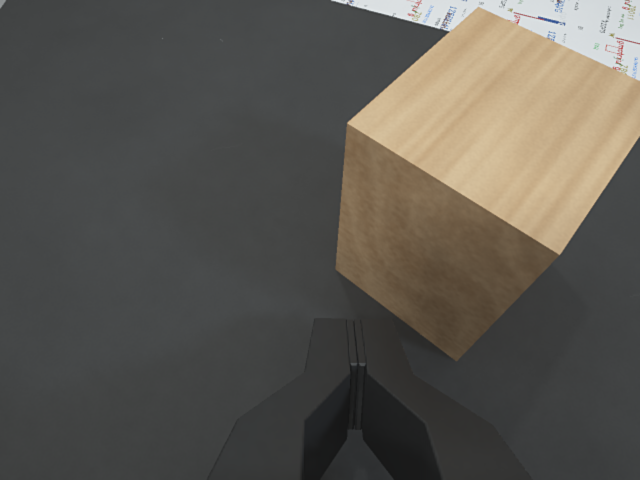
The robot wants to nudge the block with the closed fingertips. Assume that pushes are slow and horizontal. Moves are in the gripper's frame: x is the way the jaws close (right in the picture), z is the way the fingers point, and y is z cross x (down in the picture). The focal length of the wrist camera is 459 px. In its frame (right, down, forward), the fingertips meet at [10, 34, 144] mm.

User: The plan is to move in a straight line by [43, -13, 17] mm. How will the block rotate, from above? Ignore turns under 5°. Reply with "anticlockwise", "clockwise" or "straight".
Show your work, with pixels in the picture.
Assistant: The push goes from [351, 349] to [478, 289].
In the picture, it goes mostly right.
The center of mass is at [466, 200]. Projected to the push's height, it's at [449, 234].
The push's line passes below the center of mass.
Pushing right, below the center of mass, turns it counterclockwise.
Answer: anticlockwise
